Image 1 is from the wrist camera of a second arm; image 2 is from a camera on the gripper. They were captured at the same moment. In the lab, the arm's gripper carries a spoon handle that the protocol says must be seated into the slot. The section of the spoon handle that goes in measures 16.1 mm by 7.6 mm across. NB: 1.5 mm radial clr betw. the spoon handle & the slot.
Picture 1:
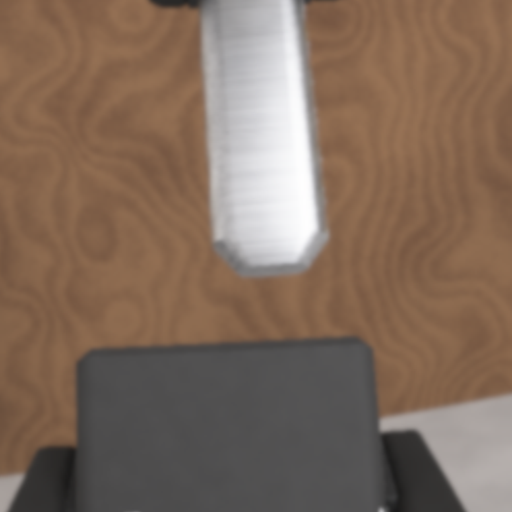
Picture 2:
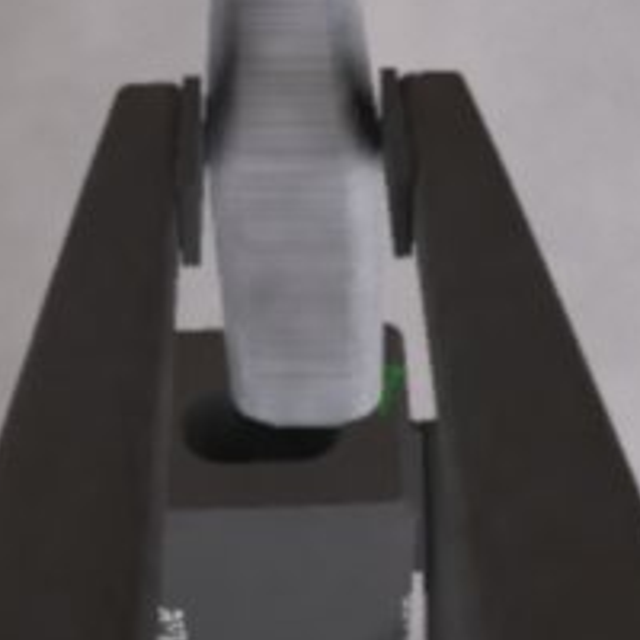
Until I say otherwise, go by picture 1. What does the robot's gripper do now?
Swing the spoon handle's back end 2° to the far side, pivoting on its leading end. Twist it 3° counterclockwise, as seen from its back end. Shift the spoon handle 5.5 mm left and 5.5 mm to the far side. Then slide it straight in.
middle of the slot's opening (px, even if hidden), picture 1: [237, 367]
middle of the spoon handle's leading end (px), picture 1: [272, 270]
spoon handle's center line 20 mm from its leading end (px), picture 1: [262, 138]
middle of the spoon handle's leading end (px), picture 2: [307, 408]
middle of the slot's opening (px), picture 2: [261, 425]
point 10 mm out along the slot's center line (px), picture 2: [258, 377]
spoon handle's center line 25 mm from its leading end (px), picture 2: [300, 278]
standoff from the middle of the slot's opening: 11.8 mm
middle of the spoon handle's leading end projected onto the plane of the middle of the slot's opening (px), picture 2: [309, 463]
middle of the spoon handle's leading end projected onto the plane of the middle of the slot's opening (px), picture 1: [277, 353]

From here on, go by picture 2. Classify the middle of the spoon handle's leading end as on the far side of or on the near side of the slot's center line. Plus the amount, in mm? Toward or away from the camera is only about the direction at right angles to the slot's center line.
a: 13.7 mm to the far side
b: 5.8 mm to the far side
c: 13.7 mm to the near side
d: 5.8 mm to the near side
d
